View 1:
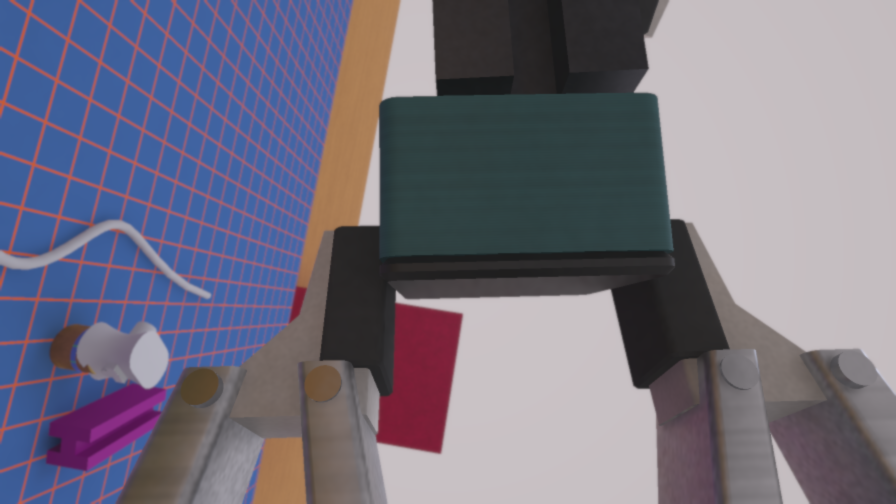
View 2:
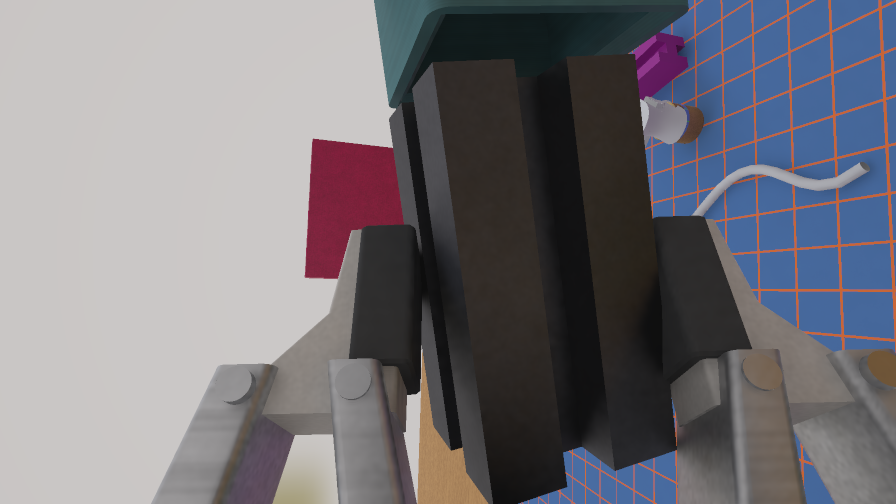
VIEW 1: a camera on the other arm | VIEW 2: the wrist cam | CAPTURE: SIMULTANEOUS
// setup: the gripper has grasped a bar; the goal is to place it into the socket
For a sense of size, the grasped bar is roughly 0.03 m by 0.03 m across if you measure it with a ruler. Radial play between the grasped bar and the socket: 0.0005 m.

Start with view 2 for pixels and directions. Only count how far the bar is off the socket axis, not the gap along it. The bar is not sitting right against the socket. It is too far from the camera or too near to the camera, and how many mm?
Too near to the camera, by 2.1 mm.
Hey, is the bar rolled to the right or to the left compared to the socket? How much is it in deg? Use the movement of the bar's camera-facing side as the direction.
2 degrees right
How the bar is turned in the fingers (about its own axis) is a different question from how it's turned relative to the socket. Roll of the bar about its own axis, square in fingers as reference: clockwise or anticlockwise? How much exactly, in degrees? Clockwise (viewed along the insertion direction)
19 degrees clockwise
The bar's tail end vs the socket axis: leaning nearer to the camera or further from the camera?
Further
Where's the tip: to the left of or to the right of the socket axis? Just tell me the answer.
Left
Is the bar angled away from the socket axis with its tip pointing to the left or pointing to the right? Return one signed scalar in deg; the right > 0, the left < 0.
1
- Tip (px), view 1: [527, 125]
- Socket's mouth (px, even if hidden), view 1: [503, 148]
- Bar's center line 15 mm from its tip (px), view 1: [520, 48]
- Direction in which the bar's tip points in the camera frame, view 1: [0.04, 0.97, -0.23]
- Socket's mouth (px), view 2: [516, 66]
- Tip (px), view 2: [496, 90]
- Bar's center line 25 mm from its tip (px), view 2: [515, 243]
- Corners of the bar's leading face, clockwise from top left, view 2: [432, 62], [635, 53], [535, 107], [388, 118]
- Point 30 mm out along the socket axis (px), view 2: [541, 246]
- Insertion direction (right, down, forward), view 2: [-0.14, -0.99, -0.01]
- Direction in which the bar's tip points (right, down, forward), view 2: [-0.14, -0.99, -0.08]
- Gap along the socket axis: 3.9 mm
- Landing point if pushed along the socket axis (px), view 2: [492, 66]
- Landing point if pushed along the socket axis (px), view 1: [528, 147]
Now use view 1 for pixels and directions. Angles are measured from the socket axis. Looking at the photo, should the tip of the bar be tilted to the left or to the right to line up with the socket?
To the left.
